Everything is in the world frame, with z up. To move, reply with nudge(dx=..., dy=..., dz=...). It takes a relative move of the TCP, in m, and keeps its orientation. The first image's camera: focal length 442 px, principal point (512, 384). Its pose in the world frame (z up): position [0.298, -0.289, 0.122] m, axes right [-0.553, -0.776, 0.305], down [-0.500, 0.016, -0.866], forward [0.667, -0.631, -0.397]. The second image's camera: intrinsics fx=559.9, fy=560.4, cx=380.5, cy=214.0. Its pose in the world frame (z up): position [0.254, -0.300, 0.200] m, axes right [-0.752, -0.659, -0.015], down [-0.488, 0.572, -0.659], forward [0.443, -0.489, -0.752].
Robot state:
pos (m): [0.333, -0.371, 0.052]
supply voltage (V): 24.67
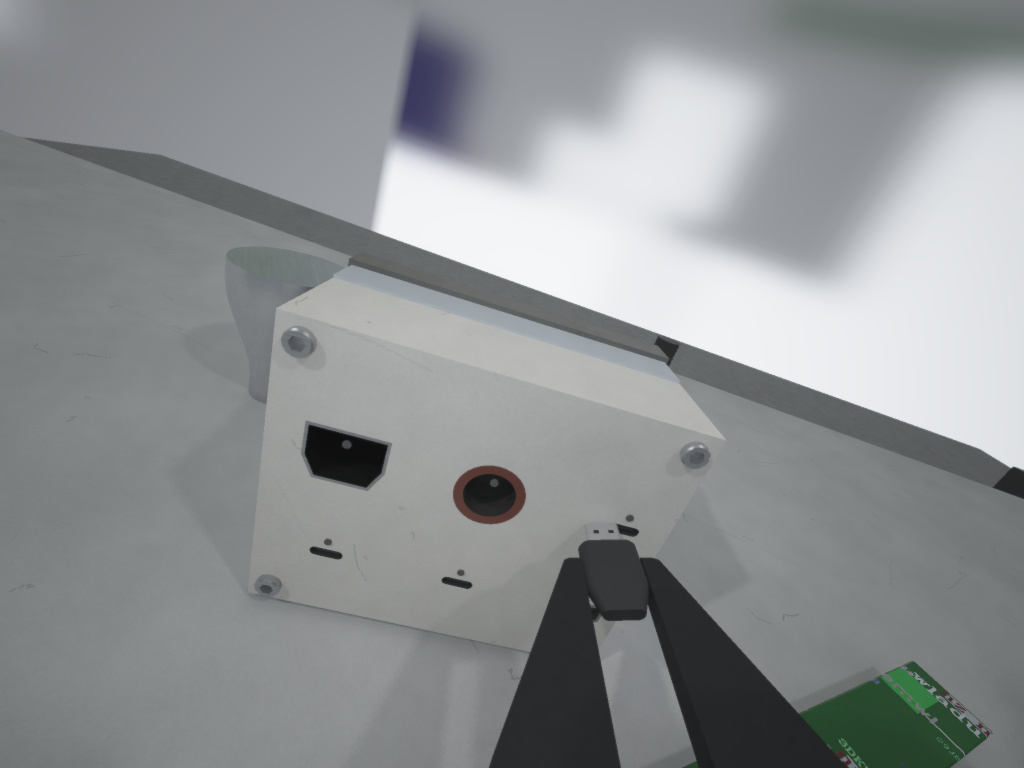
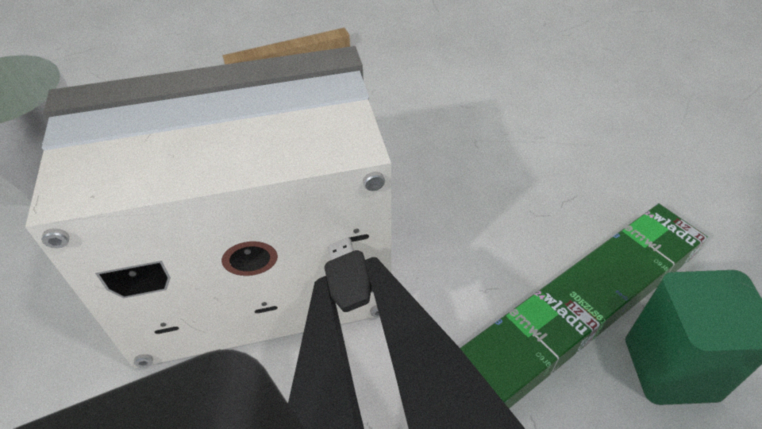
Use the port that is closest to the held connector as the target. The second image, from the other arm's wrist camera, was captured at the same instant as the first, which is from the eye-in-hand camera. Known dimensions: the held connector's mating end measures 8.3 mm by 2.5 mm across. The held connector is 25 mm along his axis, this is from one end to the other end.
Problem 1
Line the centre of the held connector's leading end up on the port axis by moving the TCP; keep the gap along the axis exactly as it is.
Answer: nudge(dx=-0.004, dy=-0.005, dz=0.000)
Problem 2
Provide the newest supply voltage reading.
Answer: 24.67 V
